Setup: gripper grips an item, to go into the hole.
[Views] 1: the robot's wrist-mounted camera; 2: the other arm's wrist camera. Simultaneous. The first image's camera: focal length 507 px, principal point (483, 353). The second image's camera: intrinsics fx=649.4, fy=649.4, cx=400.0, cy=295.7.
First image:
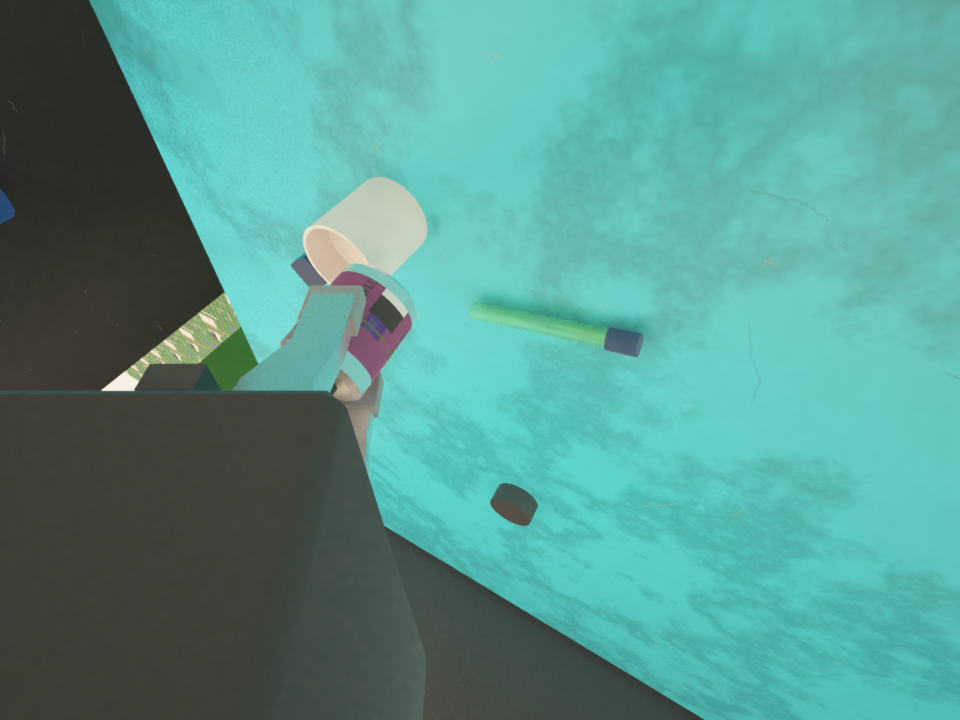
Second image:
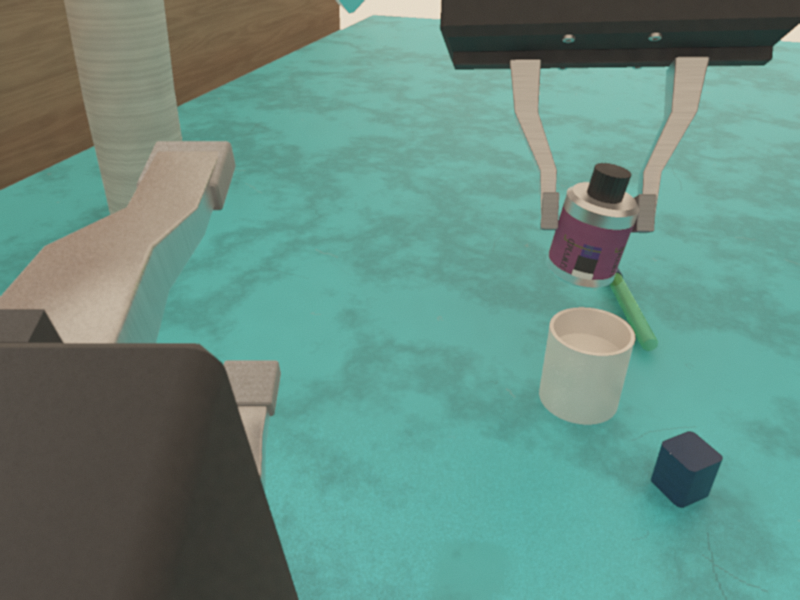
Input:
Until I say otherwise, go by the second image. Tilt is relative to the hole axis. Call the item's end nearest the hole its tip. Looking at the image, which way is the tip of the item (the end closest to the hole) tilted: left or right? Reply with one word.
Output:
left
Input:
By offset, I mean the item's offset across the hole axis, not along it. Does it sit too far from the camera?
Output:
Yes.
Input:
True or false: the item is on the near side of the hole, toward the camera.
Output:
False
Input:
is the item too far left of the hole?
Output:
yes
